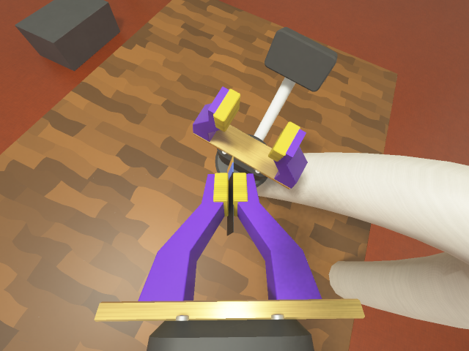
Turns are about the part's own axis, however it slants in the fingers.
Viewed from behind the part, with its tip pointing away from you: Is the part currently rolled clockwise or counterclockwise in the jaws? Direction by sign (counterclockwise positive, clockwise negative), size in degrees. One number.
-11
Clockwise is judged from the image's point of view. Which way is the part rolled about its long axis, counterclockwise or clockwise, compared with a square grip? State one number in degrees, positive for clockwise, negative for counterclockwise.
11
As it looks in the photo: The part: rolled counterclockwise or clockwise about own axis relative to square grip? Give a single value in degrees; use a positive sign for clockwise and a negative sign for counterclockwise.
11
